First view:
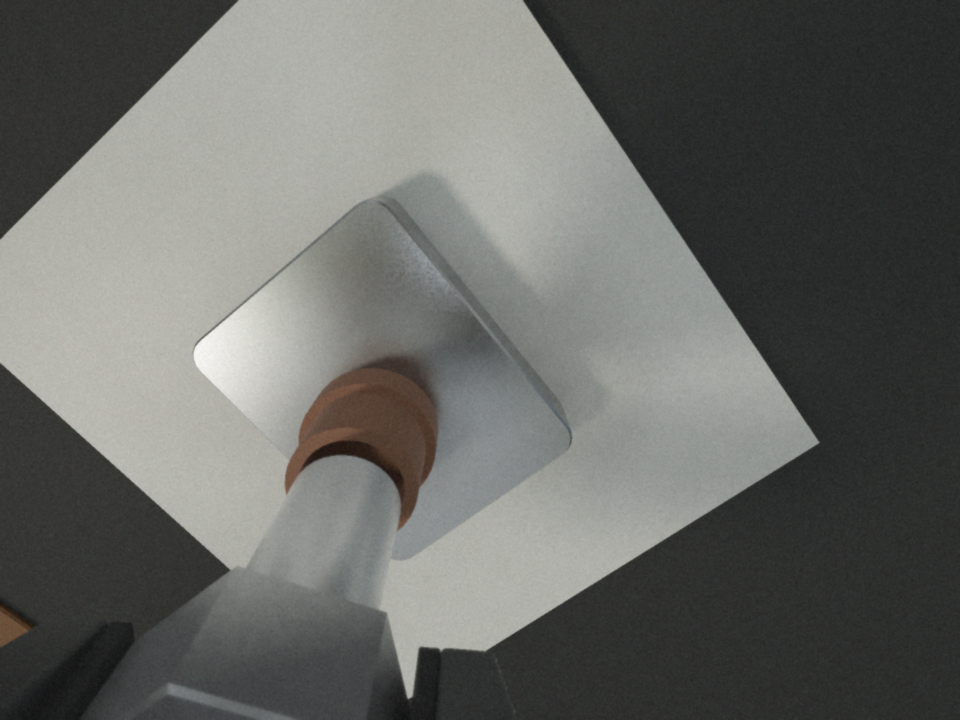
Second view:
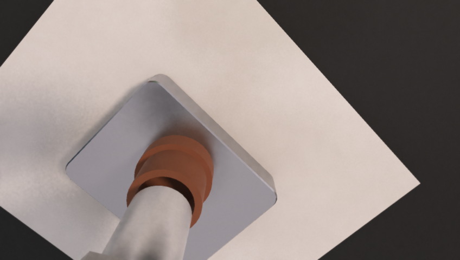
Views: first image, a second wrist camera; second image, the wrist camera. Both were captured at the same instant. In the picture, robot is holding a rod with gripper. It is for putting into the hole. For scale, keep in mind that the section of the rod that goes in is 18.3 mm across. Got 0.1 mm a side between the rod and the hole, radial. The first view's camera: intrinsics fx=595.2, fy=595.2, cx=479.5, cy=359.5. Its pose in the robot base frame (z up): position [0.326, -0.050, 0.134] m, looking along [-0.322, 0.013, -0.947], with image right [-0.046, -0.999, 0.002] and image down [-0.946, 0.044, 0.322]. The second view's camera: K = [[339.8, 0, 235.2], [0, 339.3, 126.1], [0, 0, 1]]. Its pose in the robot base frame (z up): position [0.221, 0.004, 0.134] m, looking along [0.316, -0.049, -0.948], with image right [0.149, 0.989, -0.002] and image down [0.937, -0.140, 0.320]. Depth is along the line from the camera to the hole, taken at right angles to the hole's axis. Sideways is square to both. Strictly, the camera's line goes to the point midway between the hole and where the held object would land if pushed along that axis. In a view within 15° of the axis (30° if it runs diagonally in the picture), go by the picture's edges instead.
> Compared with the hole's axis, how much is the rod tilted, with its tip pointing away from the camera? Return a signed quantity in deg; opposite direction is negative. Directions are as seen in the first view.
0
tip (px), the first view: [345, 504]
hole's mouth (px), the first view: [351, 488]
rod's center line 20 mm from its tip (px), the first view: [314, 587]
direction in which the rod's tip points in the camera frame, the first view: [0.00, -0.32, 0.95]
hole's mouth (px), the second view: [164, 203]
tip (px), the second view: [160, 213]
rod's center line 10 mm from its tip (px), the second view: [152, 235]
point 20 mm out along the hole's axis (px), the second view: [148, 246]
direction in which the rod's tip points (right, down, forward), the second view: [0.00, -0.32, 0.95]
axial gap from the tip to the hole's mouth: 5.3 mm
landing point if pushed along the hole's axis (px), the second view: [164, 203]
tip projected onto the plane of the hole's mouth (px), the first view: [352, 487]

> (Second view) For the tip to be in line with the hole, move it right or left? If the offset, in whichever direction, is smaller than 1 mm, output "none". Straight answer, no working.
none
